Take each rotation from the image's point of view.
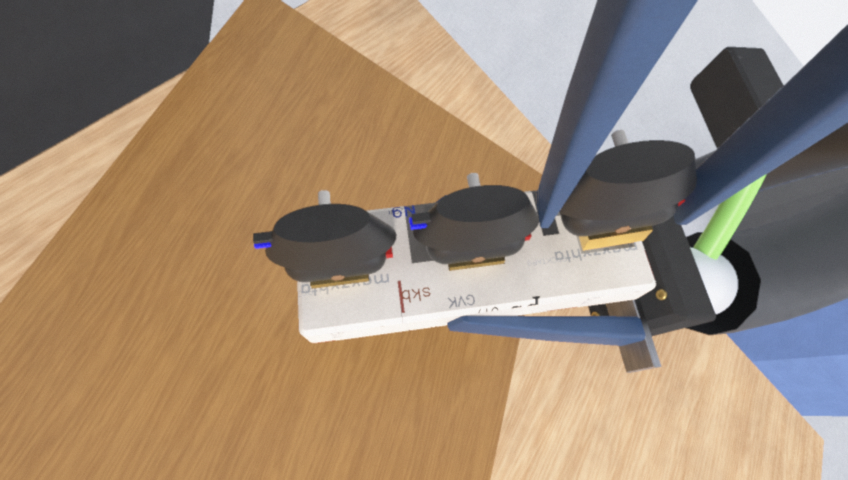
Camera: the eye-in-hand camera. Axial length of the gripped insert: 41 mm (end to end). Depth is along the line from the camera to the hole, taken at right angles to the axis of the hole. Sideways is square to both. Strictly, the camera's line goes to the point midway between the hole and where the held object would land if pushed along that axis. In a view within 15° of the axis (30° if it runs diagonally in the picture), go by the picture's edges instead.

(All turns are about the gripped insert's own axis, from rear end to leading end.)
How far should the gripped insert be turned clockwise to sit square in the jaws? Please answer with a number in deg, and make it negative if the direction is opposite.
6
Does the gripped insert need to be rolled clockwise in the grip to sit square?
yes
